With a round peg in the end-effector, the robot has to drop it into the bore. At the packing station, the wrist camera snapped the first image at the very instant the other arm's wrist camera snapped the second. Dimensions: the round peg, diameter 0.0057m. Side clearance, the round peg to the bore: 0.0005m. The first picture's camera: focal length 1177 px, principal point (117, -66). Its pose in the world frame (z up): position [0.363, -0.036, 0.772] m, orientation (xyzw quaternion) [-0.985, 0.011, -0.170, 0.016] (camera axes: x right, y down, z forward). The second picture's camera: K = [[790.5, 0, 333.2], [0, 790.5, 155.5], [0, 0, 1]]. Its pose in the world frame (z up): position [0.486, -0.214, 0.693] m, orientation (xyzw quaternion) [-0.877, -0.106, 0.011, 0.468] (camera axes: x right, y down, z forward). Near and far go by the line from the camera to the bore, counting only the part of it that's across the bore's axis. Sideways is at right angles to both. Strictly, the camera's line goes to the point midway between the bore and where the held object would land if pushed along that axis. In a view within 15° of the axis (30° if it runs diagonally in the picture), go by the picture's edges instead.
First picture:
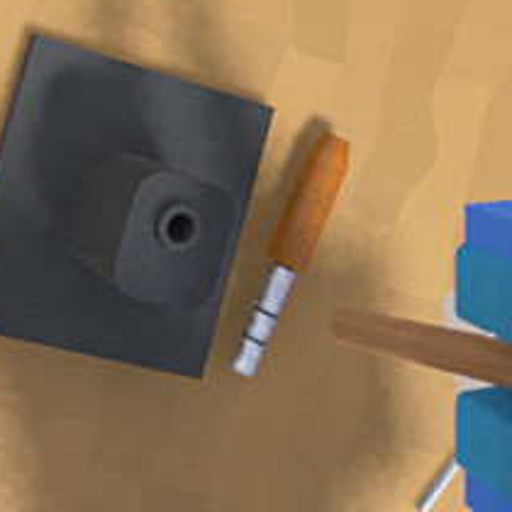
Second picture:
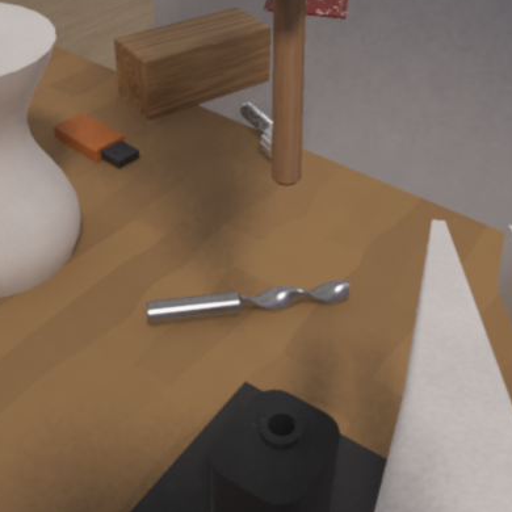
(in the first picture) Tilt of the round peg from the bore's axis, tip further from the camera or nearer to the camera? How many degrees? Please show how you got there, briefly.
If it were straight, the round peg would be seen about 34° from end-on
It's seen about 26° from end-on
Its tail end leans 34 - 26 = 8° nearer to the camera, so its tip points further from the camera
So: 8 deg further
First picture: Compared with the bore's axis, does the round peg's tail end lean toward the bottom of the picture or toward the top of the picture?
Up
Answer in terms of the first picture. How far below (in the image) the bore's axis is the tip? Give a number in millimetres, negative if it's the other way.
1.7
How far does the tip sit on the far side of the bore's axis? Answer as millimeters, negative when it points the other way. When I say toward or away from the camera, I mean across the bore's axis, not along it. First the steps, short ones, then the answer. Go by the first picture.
The first picture: tip at (343, 325), bore at (180, 228)
The second picture: tip at (286, 181), bore at (281, 424)
Let g be the gap along the axis, d the offset away from the first picture's camera, and s the offset downward in the first picture
s ≈ 1.7 mm
In the first picture it looks 30.1 mm out along the axis: 0.43 g + 0.9 d - 0.01 s = 30.1
In the second picture it looks 44.1 mm out along the axis: 0.6 g - 0.54 d - 0.59 s = 44.1
Solving: g = 73.6 mm, d = -1.7 mm
So: -1.7
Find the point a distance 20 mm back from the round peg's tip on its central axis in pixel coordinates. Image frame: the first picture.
(403, 339)
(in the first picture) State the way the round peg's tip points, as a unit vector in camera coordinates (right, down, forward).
[-0.25, 0.21, 0.94]
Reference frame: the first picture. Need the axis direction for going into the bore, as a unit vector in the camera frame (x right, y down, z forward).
[-0.33, 0.03, 0.94]
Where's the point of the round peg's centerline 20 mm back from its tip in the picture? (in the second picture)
(288, 81)
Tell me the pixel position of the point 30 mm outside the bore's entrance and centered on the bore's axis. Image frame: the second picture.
(287, 339)
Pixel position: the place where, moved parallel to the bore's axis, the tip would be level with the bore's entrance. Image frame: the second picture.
(272, 424)
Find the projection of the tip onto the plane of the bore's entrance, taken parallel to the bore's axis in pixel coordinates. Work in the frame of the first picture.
(171, 232)
